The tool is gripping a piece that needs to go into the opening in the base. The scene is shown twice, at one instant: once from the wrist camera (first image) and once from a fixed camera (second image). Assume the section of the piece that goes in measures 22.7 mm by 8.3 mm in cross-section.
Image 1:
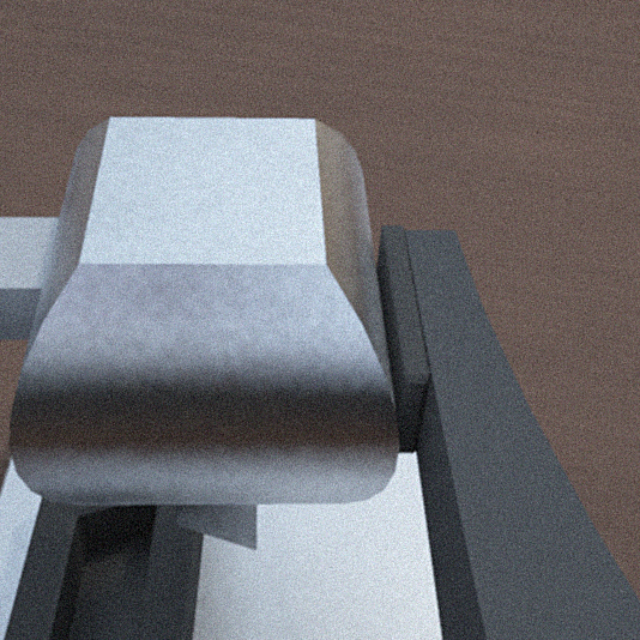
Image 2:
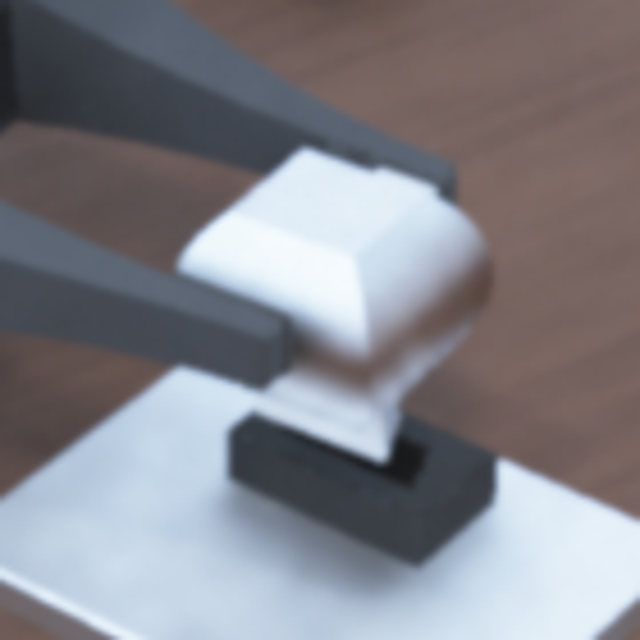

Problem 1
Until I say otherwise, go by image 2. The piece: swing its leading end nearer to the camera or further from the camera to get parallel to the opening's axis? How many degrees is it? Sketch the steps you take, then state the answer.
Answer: Leading end at (335, 422)
30 mm back along its center line: (329, 250)
If it were straight, that would be at (339, 248)
The difference has a component of 1.9 px nearer to the camera
At about 4.07 px/mm, that's 1.9 / 4.07 = 0.5 mm
Its tail end leans asin(0.5 / 30) = 1° that way, so its leading end points further from the camera
=> Nearer, 1°
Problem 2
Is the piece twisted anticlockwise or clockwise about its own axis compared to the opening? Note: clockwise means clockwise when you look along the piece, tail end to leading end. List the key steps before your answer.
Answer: Across its leading end, its midline runs from (275, 398) to (396, 446)
Matched to the opening, that would run from (277, 397) to (394, 447)
So it's rolled about 3° anticlockwise
=> Anticlockwise
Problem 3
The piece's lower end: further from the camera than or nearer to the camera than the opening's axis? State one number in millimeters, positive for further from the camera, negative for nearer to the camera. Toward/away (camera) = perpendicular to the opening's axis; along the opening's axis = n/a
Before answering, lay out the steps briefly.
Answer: Image 2: leading end at (335, 422), opening at (362, 440)
Image 1: leading end at (219, 466), opening at (103, 576)
Let g be the gap along the axis, d the offset away from image 2's camera, and s the offset to the right in image 2
s ≈ -4.0 mm
In image 2 it looks 2.4 mm out along the axis: 0.8 g + 0.6 d = 2.4
In image 1 it looks 15.0 mm across the axis (right is positive): -0.97 d - 0.24 s = 15.0
Solving: g = 13.9 mm, d = -14.5 mm
=> -14.5
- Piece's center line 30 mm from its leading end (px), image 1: (211, 258)
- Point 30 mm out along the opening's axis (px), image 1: (58, 400)
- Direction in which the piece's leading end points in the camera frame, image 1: [-0.03, 0.73, 0.69]
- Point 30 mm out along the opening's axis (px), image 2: (366, 272)
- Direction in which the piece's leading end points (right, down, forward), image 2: [0.01, 0.83, 0.56]
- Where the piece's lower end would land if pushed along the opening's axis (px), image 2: (333, 499)
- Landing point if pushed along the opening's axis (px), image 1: (226, 539)
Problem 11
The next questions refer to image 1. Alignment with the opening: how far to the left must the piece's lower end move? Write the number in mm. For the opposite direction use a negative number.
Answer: 14.9
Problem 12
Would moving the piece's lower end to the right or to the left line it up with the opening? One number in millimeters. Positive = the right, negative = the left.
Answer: -14.9
